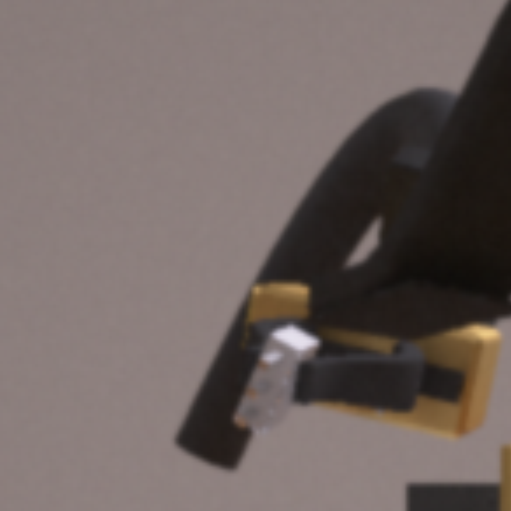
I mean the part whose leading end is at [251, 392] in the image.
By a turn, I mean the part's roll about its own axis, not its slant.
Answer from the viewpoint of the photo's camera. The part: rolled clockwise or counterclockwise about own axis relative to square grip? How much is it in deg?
Clockwise, 17°
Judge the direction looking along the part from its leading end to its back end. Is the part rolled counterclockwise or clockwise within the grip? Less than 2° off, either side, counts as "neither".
Clockwise
